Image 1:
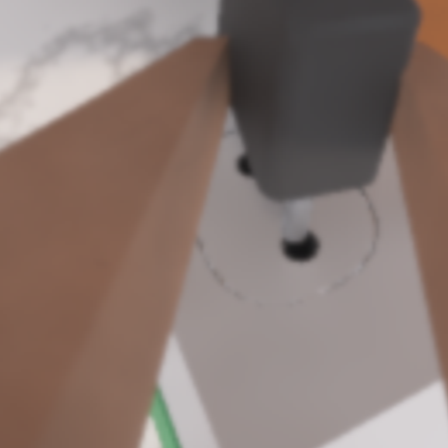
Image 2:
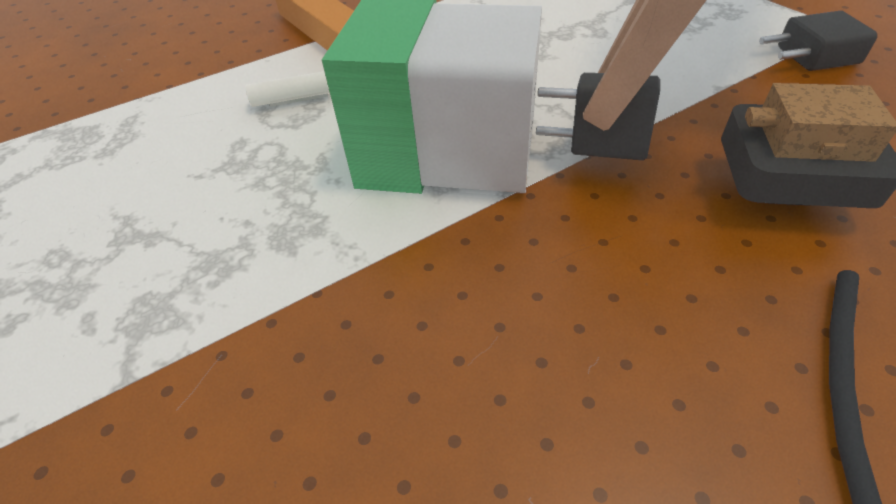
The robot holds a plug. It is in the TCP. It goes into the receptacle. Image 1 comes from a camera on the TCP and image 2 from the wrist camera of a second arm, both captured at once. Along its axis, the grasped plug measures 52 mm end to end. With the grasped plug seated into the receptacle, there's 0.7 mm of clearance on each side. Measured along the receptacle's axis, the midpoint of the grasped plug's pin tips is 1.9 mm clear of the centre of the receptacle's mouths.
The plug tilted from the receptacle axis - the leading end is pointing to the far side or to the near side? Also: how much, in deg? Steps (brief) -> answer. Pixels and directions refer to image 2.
If it were straight, the plug would be seen about 89° from end-on
It's seen about 82° from end-on
Its tail end leans 89 - 82 = 7° to the near side, so its leading end points to the far side
So: far side, 7°

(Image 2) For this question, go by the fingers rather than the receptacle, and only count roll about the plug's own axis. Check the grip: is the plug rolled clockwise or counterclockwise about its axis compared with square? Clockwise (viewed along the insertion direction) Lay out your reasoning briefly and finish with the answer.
Across its leading end, its midline runs from (536,134) to (538,87)
Square in the fingers, that would run from (534,136) to (539,85)
So it's rolled about 20° counterclockwise
So: counterclockwise

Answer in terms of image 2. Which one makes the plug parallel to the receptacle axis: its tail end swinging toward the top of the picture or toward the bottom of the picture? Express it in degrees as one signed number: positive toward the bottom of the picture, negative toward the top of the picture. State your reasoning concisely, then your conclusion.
Leading end at (537,111)
50 mm back along its center line: (648,119)
If it were straight, that would be at (647,117)
The difference has a component of 1.7 px toward the bottom of the picture
At about 2.32 px/mm, that's 1.7 / 2.32 = 0.7 mm
Its tail end leans asin(0.7 / 50) = 1° that way, so its leading end points toward the top of the picture
So: -1

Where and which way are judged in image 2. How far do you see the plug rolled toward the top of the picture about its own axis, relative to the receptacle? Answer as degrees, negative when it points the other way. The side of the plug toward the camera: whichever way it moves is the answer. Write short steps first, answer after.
Across its leading end, its midline runs from (536,134) to (538,87)
Matched to the receptacle, that would run from (536,132) to (537,89)
So it's rolled about 9° toward the top of the picture
So: 9

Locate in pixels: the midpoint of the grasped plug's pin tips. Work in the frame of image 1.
(276,186)

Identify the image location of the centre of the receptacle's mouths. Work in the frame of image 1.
(275,202)

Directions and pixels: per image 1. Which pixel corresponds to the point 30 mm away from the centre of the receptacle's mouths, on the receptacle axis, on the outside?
(274,77)

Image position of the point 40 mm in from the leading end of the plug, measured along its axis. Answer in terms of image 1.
(308,10)

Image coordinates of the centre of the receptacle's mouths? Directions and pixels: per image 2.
(533,107)

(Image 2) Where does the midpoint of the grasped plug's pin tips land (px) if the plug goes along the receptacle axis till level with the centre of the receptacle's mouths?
(533,111)

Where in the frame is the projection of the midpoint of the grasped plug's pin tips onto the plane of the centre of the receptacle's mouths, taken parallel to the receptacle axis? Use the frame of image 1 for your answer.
(276,193)
